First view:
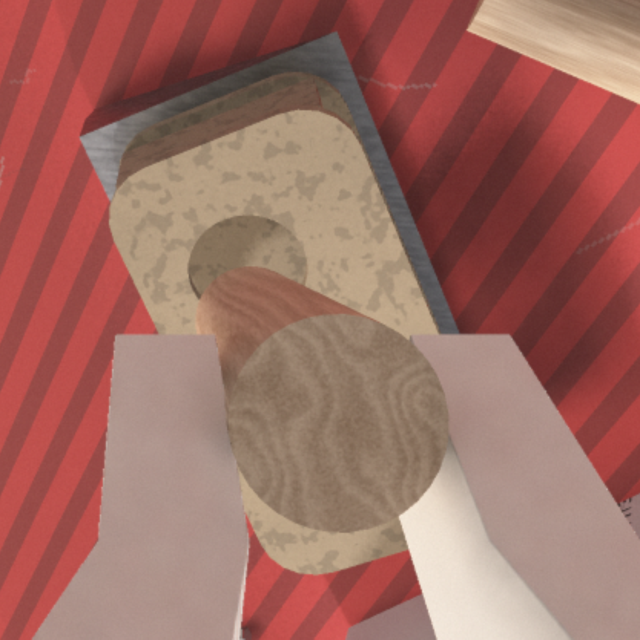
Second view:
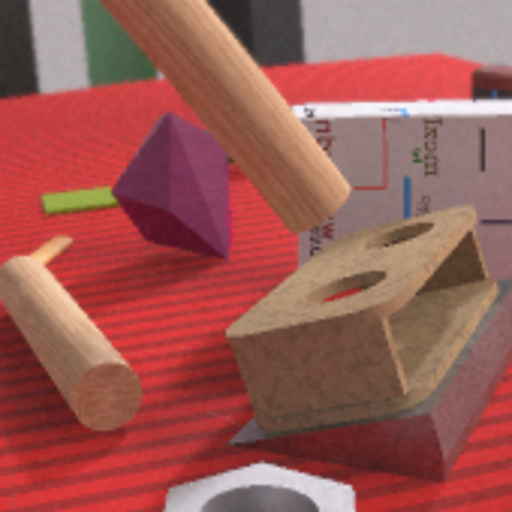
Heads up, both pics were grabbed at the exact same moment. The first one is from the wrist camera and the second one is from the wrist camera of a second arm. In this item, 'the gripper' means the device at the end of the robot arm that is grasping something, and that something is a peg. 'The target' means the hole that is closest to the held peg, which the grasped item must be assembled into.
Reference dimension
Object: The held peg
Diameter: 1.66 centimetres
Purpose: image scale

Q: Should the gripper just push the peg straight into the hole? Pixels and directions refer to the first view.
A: Not yet. Swing the peg's rear end 4° left and 22° to the far side, pivoting on its tip. Then push it straight in.
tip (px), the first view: (251, 321)
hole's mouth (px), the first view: (247, 270)
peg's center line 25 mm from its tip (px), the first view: (265, 338)
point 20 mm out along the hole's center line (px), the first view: (250, 325)
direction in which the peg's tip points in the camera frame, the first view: [0.07, 0.03, 1.00]
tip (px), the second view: (319, 207)
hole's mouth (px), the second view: (345, 286)
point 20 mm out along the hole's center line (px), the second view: (316, 201)
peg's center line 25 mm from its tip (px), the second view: (250, 119)
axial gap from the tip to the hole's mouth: 18 mm
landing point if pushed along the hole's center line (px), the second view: (345, 286)
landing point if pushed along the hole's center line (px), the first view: (248, 270)
